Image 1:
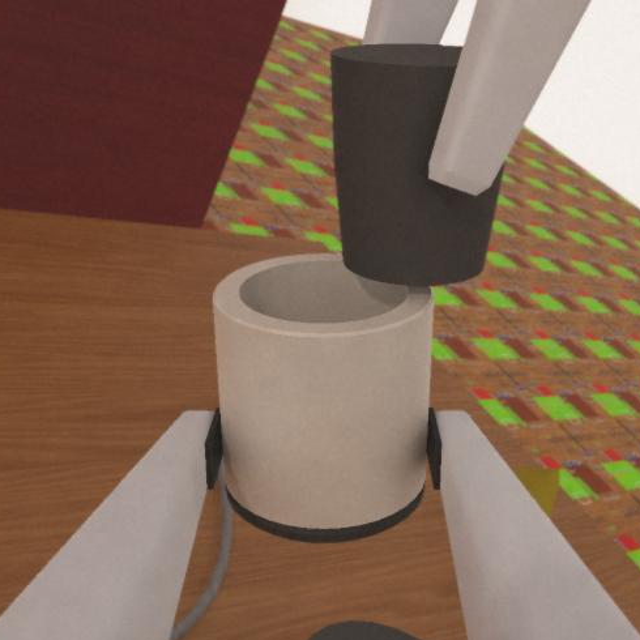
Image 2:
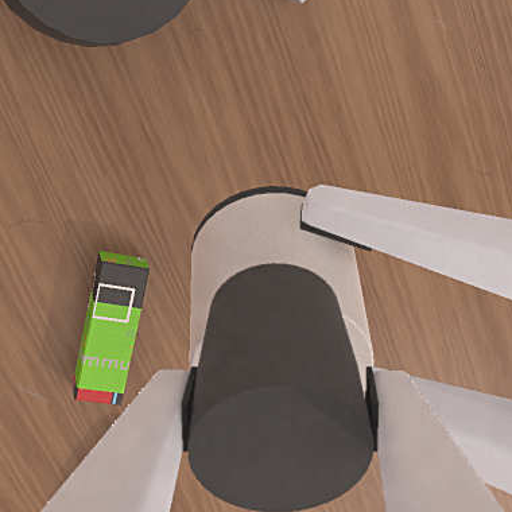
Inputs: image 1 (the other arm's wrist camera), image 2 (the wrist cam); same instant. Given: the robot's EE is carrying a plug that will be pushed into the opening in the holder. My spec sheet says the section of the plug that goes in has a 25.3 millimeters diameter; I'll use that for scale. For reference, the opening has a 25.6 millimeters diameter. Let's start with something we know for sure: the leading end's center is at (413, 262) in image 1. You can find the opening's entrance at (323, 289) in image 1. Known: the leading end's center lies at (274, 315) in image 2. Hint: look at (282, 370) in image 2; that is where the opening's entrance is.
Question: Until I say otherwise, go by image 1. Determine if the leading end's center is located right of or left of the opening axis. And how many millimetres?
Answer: Right, 14 mm
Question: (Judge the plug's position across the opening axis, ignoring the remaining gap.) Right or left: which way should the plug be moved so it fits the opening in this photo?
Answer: left
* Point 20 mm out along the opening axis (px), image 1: (322, 157)
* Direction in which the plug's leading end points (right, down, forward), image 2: [-0.06, -0.63, 0.77]
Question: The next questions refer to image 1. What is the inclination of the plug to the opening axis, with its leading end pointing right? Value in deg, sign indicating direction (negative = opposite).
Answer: -1
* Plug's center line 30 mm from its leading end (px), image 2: (281, 447)
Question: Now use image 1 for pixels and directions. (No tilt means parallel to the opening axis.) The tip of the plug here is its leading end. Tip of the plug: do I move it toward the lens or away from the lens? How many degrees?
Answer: Away from the lens, 2°
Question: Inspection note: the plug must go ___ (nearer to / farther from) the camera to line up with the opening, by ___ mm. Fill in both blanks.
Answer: Nearer to, 7 mm
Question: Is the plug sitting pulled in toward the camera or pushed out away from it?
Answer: Pushed out away from the camera, 7 mm.
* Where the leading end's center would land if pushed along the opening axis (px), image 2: (274, 307)
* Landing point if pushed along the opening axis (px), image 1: (412, 274)
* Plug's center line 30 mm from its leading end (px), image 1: (424, 60)
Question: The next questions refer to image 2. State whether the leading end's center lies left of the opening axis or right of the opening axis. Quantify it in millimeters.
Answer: Left, 1 mm
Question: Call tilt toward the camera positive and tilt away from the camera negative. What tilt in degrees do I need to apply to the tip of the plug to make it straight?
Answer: +2°
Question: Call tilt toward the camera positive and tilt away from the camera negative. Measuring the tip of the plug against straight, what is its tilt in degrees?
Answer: -2°
